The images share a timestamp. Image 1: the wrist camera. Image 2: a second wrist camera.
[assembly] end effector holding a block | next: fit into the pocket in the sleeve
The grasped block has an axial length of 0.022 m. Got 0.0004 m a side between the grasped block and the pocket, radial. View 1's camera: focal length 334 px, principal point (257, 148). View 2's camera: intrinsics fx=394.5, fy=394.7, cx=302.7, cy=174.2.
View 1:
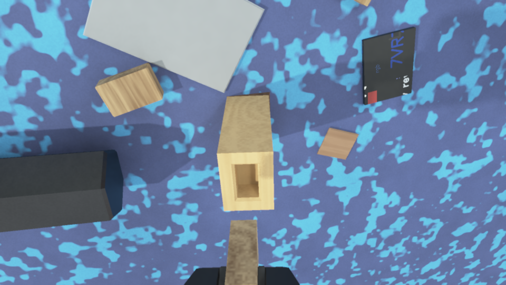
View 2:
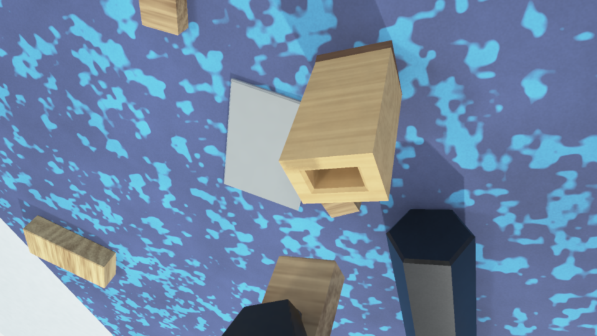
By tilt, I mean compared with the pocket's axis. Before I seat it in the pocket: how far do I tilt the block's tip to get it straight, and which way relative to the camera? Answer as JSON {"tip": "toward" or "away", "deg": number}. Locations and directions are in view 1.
{"tip": "toward", "deg": 4}
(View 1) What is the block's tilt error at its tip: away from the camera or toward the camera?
The tip is off by 4° away from the camera.
